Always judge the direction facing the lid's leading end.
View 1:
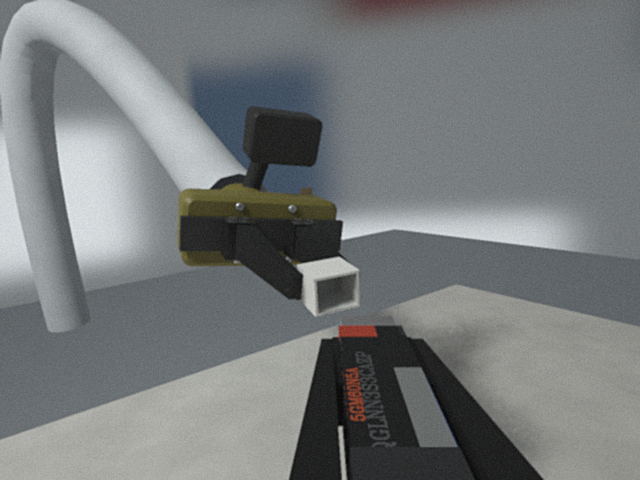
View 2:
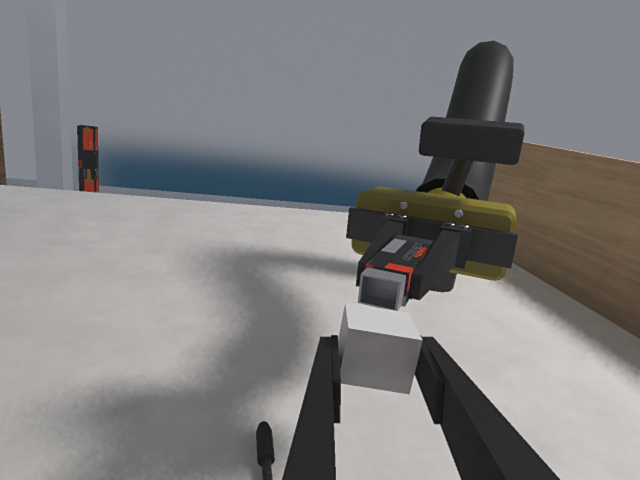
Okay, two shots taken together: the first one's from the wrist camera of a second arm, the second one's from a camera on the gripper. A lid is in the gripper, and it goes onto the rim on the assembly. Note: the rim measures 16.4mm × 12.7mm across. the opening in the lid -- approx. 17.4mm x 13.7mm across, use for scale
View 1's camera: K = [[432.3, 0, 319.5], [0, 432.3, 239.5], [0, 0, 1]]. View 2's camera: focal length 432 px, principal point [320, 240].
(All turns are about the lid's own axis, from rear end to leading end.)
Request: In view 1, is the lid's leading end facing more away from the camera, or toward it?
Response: toward
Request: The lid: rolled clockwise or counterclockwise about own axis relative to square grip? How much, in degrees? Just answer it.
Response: counterclockwise, 9.6°
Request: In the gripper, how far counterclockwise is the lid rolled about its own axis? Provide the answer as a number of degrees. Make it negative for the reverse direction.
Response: 9.6
